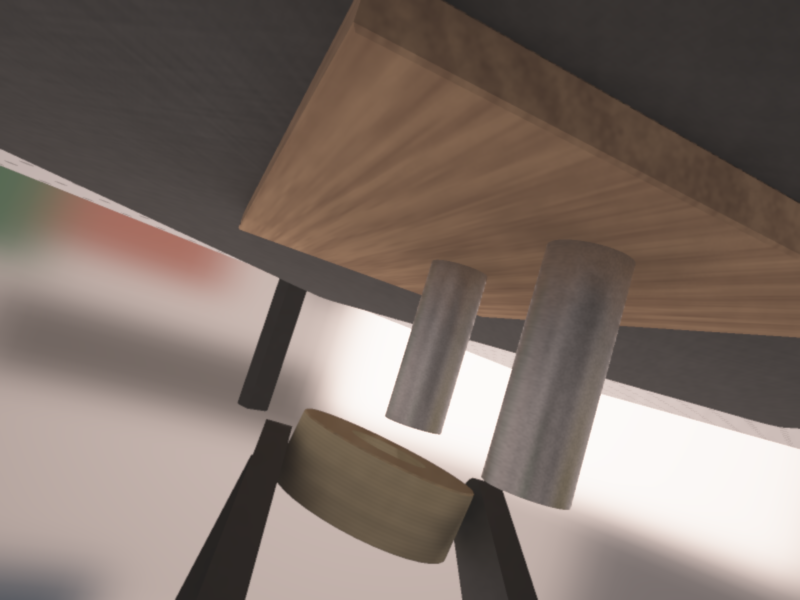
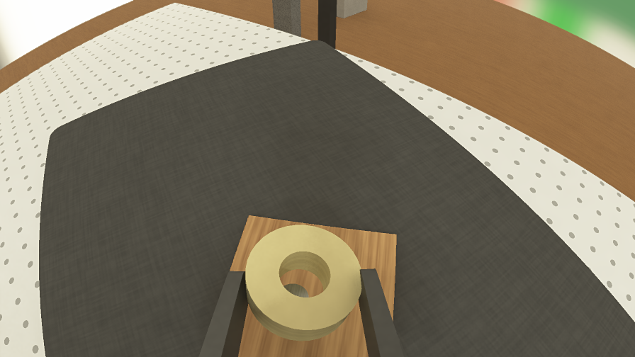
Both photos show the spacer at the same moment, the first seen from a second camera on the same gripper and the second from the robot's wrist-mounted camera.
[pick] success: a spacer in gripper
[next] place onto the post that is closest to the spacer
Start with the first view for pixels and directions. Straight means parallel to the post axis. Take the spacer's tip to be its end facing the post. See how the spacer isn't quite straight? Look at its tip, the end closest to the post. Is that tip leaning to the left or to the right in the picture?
Right
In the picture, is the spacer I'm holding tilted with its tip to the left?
No
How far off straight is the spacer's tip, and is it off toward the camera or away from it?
3°, away from the camera
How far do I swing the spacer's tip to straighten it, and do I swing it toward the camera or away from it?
3°, toward the camera
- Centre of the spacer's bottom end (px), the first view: [389, 448]
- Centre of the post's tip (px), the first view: [412, 425]
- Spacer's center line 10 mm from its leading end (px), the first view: [365, 499]
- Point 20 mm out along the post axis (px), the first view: [380, 532]
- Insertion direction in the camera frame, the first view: [0.30, -0.95, 0.11]
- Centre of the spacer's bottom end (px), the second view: [300, 289]
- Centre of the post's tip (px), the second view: [292, 298]
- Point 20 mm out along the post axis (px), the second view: [287, 271]
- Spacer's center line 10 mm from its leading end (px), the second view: [304, 276]
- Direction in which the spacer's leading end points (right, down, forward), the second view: [-0.15, 0.66, 0.73]
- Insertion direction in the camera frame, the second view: [0.00, 0.68, 0.73]
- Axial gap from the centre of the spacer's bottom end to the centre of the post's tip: 5 mm
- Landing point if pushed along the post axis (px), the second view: [300, 296]
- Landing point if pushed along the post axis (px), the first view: [397, 420]
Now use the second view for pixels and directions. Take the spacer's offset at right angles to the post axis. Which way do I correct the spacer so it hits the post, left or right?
left
